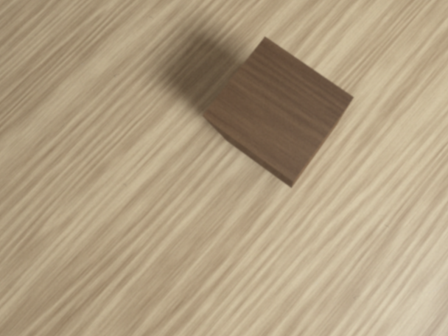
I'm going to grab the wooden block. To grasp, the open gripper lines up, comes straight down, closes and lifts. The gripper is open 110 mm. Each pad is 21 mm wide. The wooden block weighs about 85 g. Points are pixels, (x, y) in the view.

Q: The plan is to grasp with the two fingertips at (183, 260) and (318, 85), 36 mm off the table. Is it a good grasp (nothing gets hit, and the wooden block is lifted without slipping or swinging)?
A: Yes.
